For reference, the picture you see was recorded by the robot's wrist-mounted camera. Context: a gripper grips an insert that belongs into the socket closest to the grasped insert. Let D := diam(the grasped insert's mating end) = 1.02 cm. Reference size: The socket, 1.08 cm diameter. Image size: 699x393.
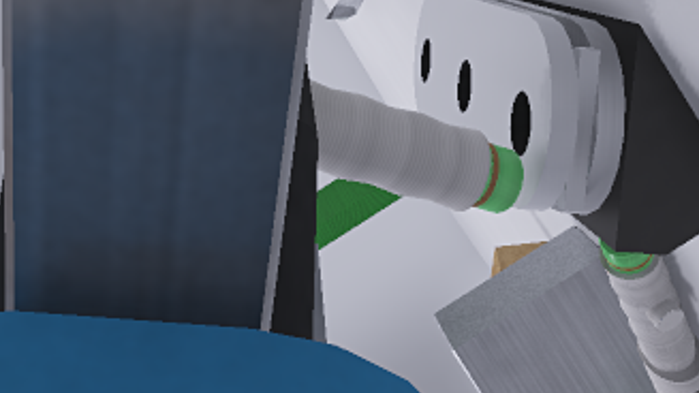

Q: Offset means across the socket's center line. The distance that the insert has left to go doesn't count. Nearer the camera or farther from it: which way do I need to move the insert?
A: Farther from it.

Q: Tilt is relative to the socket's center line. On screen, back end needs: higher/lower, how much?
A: Lower, 11°

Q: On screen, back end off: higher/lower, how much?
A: Higher, 11°

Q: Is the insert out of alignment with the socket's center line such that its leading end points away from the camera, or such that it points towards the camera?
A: Away

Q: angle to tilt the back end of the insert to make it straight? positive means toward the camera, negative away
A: -17°
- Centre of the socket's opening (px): (520, 123)
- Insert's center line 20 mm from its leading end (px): (393, 148)
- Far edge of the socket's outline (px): (510, 123)
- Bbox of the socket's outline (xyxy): [510, 91, 531, 156]
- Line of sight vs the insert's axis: 56°
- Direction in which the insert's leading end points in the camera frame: [0.91, 0.30, 0.28]
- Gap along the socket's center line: 4.3 mm
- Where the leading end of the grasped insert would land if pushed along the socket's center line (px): (531, 183)
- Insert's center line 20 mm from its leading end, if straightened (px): (377, 171)
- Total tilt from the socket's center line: 20°
